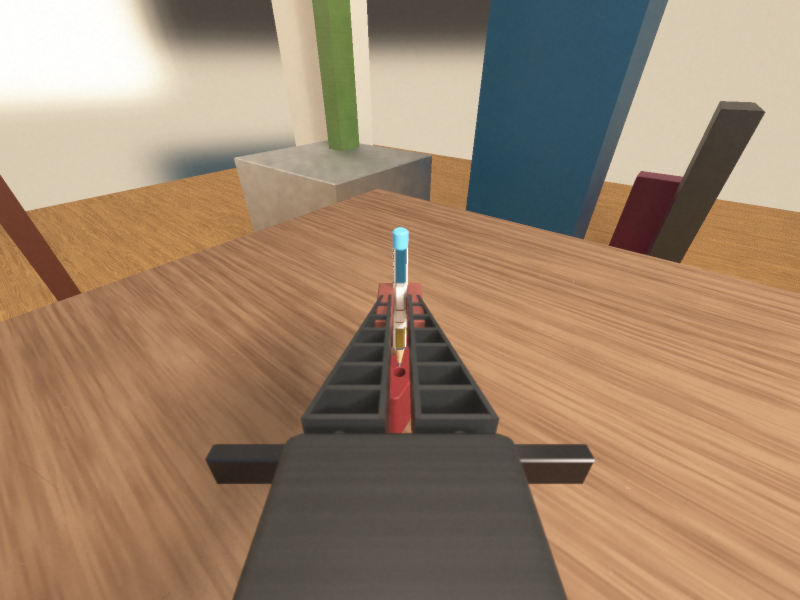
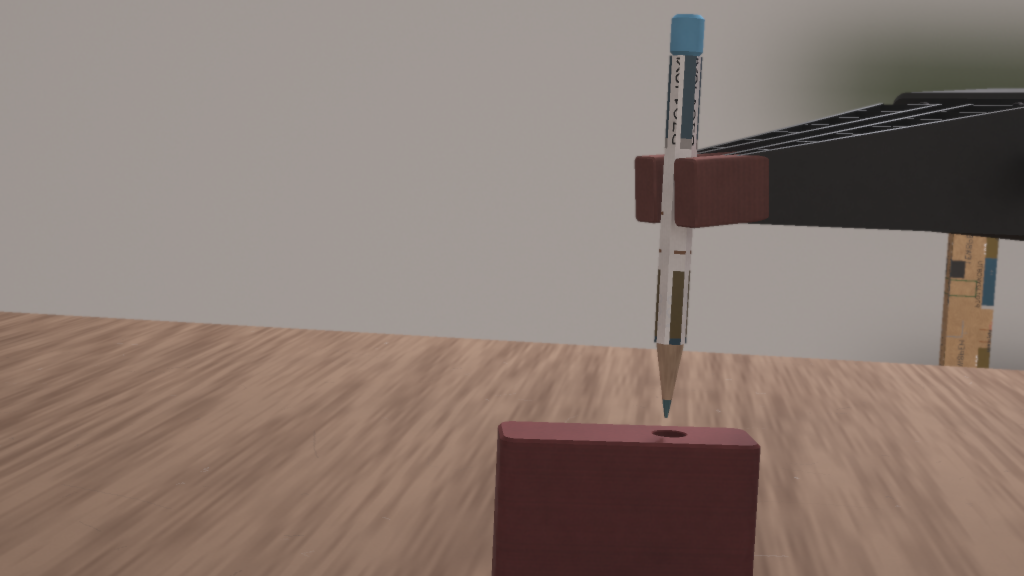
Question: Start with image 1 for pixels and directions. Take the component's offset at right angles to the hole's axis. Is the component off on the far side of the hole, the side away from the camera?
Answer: Yes
